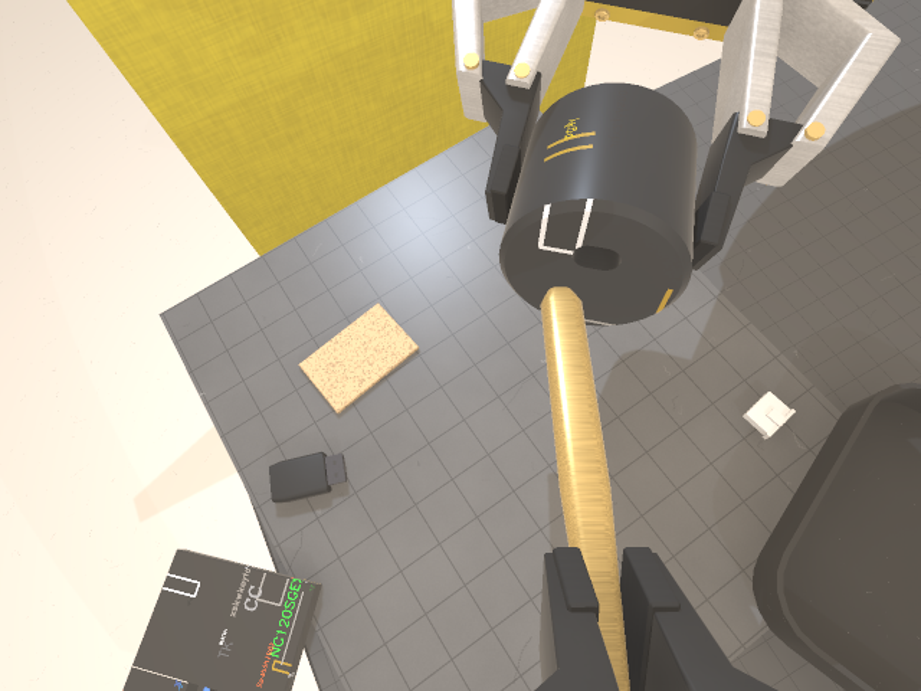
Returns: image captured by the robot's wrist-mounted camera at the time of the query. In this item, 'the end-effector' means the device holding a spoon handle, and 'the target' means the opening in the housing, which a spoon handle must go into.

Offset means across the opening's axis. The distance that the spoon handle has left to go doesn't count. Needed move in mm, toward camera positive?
-1.7 mm

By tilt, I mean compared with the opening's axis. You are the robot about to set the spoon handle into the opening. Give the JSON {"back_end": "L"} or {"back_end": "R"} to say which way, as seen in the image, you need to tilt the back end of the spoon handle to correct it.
{"back_end": "L"}

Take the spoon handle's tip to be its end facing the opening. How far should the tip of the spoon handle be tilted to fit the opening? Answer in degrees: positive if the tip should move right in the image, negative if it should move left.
+14°

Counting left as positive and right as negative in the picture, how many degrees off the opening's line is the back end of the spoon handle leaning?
-14°

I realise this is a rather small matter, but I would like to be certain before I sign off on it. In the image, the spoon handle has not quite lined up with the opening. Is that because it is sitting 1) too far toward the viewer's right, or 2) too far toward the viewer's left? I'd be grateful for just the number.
2

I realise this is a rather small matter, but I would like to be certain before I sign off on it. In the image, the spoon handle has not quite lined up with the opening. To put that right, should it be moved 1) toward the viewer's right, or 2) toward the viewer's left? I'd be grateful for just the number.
1

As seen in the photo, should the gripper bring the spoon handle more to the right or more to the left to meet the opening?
It should bring it more to the right.
